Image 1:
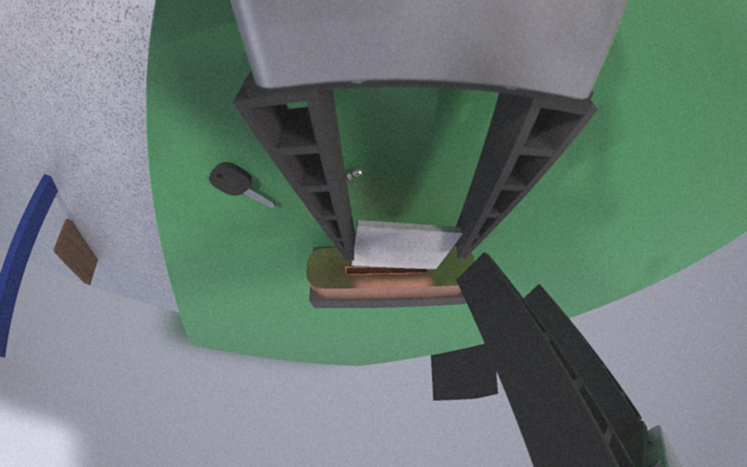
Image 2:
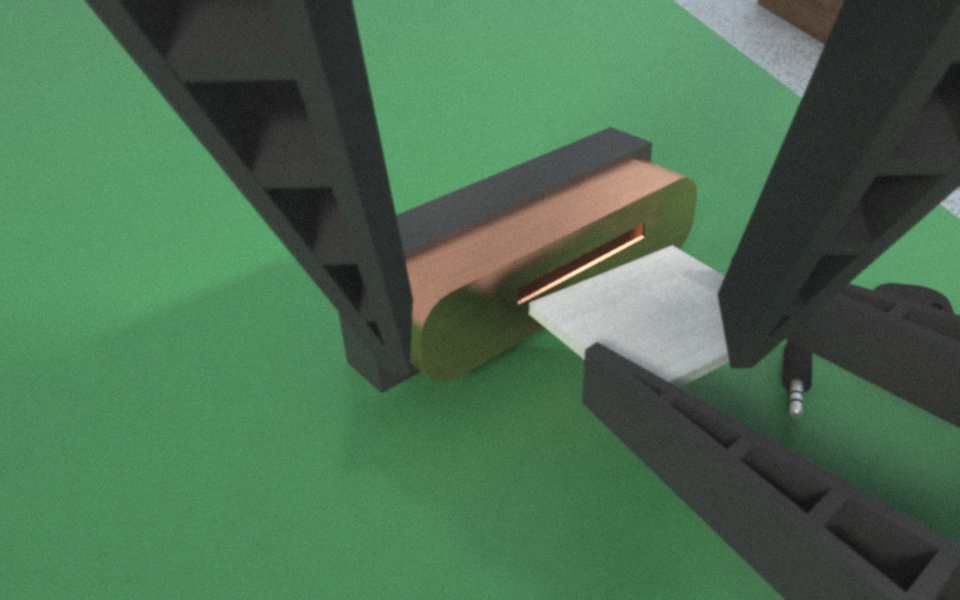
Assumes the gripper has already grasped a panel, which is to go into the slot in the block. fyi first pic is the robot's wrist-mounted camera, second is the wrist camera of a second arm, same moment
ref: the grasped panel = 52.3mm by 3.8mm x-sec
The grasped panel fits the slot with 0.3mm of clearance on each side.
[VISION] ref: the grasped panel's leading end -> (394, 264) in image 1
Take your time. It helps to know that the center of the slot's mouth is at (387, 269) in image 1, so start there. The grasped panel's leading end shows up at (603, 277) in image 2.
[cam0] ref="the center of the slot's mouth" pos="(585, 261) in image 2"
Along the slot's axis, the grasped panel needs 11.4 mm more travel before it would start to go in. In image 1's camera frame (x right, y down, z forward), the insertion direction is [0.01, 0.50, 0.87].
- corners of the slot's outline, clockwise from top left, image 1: (346, 267), (426, 265), (427, 272), (346, 273)
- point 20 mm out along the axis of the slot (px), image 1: (388, 256)
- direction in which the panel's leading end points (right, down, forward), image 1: [-0.12, 0.50, 0.86]
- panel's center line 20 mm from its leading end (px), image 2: (652, 311)
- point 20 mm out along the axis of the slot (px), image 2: (636, 288)
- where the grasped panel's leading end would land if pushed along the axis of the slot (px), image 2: (574, 262)
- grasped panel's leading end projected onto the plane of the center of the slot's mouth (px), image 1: (393, 271)
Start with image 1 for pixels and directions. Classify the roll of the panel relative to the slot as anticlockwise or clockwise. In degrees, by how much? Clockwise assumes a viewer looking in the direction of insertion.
1 degree clockwise
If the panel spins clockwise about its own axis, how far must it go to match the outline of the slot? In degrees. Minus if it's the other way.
-1
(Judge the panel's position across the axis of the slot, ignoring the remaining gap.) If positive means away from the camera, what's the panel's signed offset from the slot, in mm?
-0.8 mm
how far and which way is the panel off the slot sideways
4.6 mm right
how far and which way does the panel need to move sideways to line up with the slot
4.6 mm left
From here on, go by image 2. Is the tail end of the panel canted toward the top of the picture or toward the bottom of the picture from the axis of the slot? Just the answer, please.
down
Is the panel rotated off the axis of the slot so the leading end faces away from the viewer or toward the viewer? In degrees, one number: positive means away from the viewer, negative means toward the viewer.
6
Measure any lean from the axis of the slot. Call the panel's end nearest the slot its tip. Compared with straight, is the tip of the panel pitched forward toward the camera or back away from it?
The tip is pitched back away from the camera.
